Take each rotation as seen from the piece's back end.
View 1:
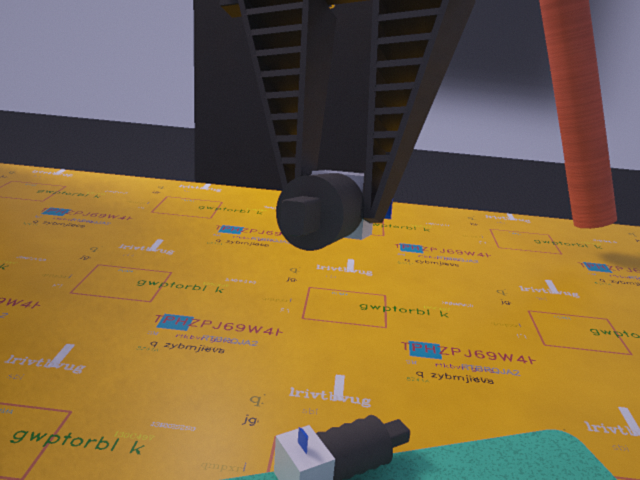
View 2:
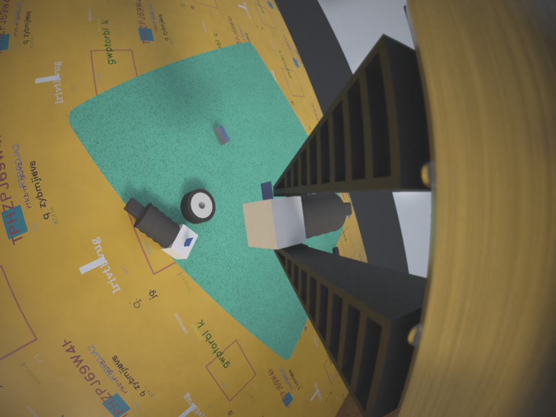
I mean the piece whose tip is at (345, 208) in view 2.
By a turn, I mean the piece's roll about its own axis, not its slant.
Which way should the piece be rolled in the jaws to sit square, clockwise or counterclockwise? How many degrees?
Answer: 6° clockwise

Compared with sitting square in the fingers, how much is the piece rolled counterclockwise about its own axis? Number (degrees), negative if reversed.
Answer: +6
